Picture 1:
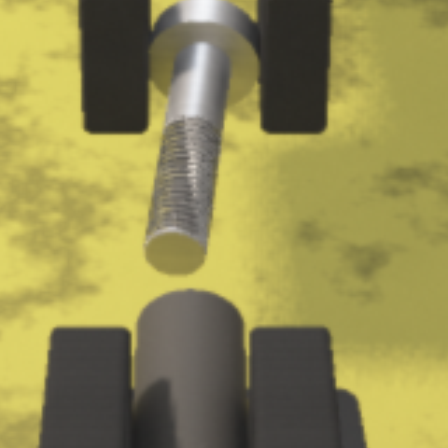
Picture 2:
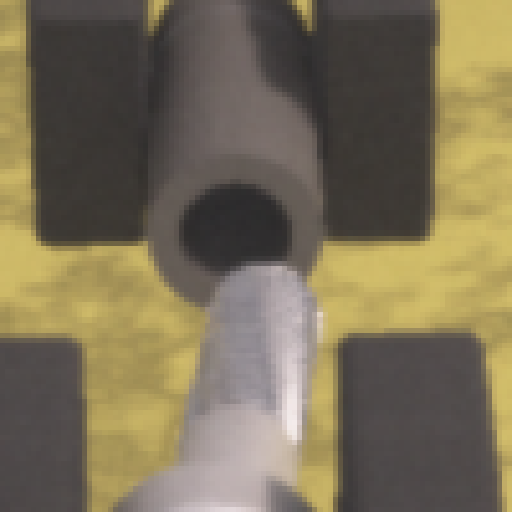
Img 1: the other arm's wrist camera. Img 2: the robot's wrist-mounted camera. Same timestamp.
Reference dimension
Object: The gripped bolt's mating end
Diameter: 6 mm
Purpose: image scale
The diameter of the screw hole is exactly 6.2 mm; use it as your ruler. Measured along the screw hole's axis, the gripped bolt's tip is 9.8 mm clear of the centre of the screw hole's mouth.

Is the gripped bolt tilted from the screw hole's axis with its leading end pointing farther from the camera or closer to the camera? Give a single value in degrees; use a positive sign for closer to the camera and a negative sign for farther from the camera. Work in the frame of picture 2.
-1
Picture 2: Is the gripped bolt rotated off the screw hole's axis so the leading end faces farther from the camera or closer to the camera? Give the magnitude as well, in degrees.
farther, 1°
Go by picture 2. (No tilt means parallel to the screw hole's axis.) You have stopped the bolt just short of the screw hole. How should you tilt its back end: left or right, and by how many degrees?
Right, 5°
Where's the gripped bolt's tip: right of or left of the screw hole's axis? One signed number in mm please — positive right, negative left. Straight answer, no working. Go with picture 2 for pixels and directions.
+1.4
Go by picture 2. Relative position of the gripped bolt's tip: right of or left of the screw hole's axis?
right
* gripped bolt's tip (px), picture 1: (174, 254)
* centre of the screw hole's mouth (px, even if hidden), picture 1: (190, 329)
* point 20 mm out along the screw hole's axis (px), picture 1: (190, 183)
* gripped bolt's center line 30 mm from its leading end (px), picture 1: (204, 54)
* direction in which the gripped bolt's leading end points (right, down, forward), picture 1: [-0.10, 0.68, -0.73]
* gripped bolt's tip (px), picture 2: (265, 315)
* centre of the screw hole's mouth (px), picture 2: (235, 235)
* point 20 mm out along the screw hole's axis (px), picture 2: (239, 405)
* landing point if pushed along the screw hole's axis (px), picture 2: (262, 234)
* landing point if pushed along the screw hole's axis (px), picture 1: (173, 329)
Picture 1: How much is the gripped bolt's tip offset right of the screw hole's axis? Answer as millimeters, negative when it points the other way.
-1.4
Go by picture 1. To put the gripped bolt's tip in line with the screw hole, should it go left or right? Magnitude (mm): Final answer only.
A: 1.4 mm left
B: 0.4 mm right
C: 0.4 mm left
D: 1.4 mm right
D
